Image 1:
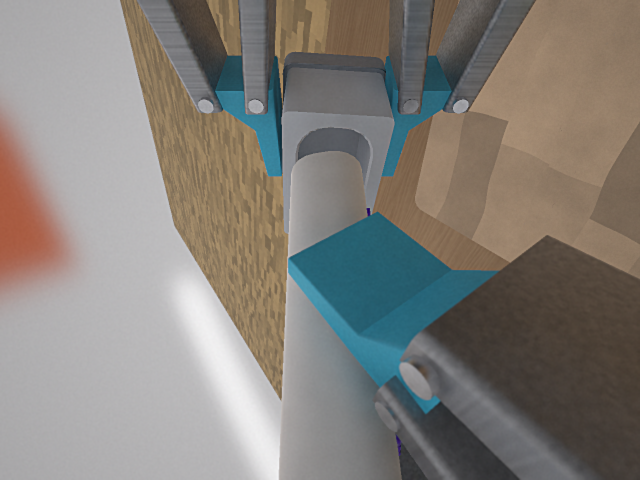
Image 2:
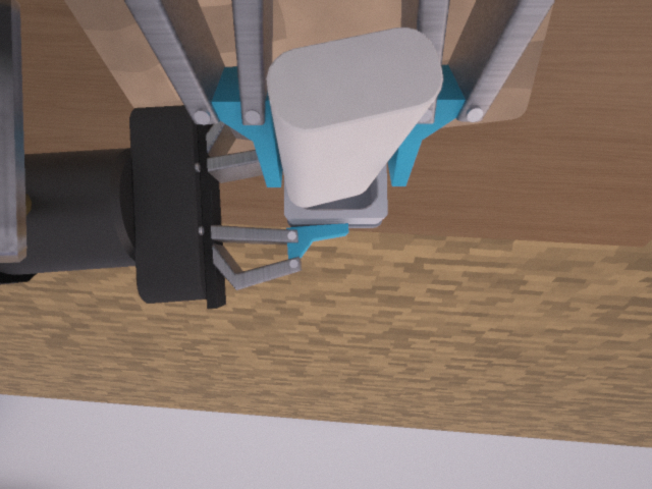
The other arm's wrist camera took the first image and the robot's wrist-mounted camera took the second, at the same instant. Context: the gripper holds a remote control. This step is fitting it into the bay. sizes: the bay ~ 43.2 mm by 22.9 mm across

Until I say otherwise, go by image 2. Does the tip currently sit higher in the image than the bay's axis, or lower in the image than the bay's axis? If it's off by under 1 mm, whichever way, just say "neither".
neither
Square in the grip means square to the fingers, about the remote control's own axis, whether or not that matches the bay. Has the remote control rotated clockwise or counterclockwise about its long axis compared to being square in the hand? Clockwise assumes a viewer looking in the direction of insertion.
Counterclockwise
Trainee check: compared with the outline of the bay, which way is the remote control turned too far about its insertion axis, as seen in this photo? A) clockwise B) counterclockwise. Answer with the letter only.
B
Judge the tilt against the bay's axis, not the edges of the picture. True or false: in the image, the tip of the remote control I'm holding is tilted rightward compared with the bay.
False
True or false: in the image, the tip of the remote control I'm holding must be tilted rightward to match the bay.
True
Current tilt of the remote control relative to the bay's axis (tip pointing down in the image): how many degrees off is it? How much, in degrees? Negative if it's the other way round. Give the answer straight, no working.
1
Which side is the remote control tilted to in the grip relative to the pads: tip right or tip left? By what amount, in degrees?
Left, 4 degrees
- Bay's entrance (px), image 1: (331, 185)
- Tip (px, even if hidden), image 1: (332, 201)
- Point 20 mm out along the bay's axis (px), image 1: (332, 228)
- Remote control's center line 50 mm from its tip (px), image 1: (341, 365)
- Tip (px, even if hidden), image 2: (327, 181)
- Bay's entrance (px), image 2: (335, 186)
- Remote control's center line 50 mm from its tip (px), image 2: (338, 144)
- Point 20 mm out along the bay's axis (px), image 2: (336, 177)
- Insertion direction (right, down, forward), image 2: [0.00, 0.06, 1.00]
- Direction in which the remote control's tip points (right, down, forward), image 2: [-0.06, 0.08, 0.99]
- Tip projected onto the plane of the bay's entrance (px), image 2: (327, 186)
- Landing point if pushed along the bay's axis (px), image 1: (331, 175)
